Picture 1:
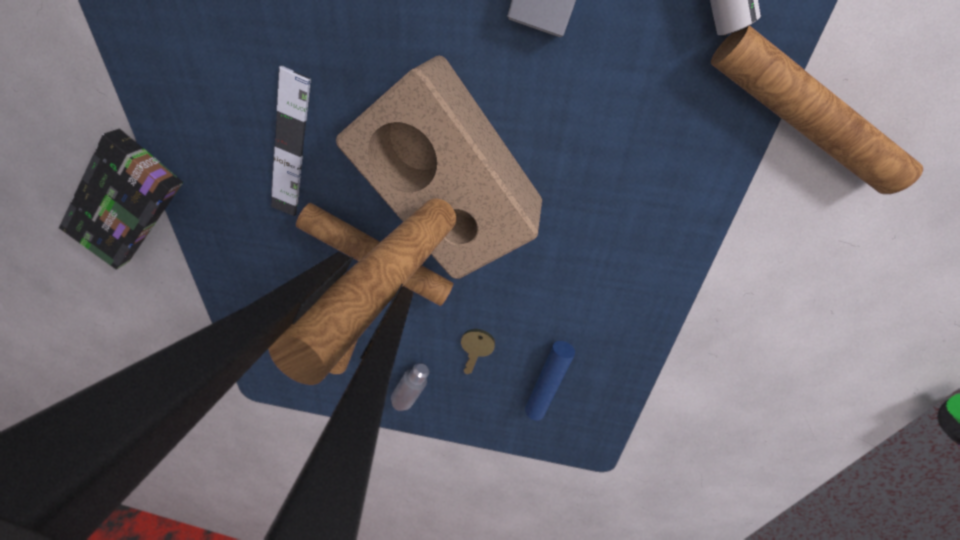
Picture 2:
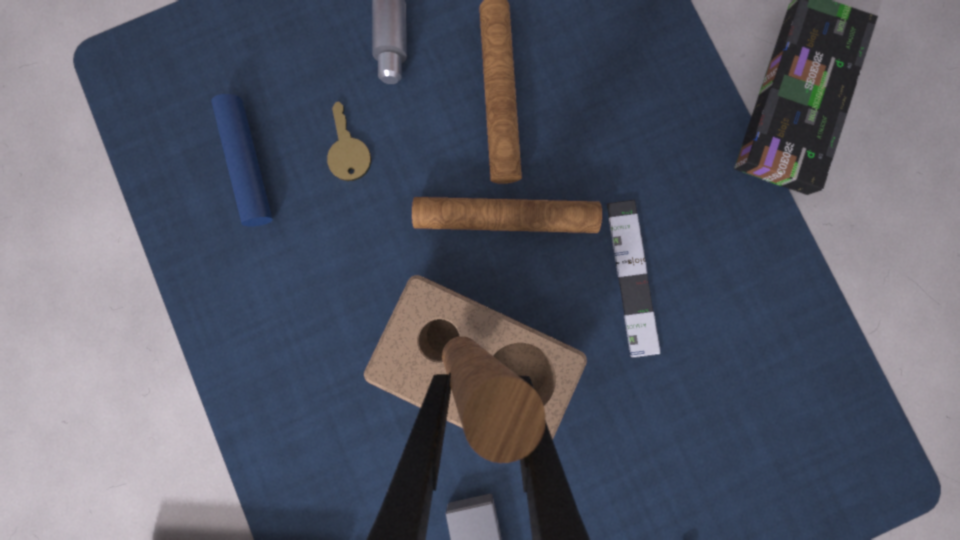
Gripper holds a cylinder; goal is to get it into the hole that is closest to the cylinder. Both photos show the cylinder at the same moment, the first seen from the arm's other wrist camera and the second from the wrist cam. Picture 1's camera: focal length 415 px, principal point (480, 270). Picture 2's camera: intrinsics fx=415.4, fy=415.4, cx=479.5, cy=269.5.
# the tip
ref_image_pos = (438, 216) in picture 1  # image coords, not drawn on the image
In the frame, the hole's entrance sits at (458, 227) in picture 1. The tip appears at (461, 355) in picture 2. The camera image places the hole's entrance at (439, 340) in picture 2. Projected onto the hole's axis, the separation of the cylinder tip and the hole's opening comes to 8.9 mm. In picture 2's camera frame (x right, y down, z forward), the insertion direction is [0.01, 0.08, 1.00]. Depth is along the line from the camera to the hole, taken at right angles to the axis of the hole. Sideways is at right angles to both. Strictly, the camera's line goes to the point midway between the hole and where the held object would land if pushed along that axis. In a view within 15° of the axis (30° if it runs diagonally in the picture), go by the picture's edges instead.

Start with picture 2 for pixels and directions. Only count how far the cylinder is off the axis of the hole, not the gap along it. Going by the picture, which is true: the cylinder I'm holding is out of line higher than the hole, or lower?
lower

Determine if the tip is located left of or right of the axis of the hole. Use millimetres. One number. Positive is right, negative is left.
10.6

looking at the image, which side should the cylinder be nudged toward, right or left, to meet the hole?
left

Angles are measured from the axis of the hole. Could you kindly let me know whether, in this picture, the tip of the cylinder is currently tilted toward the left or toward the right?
The tip is tilted toward the left.

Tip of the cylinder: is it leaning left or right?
Left.

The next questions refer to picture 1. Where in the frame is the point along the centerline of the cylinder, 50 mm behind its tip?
(385, 270)

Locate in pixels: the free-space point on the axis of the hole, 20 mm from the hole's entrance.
(448, 249)

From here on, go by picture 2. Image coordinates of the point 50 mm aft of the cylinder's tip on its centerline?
(475, 376)

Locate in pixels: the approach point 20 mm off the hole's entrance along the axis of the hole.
(433, 344)

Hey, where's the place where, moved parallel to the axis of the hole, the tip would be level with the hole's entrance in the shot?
(462, 353)

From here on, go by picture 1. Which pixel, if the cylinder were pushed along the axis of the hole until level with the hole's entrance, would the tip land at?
(443, 207)
